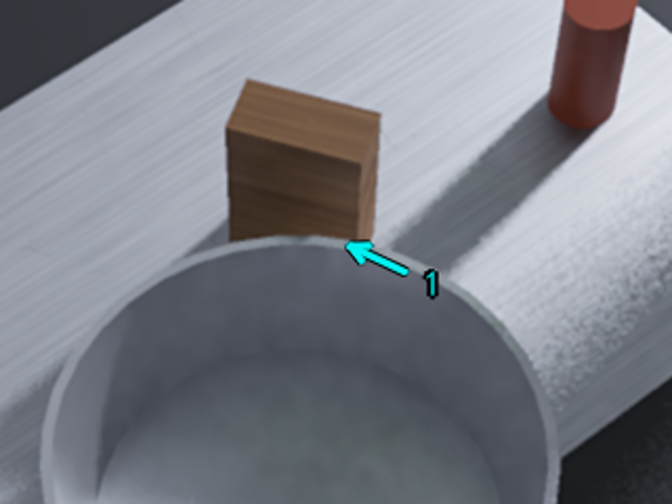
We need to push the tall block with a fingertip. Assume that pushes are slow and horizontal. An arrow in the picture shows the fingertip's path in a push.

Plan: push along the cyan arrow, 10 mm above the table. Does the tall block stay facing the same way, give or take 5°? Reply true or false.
true
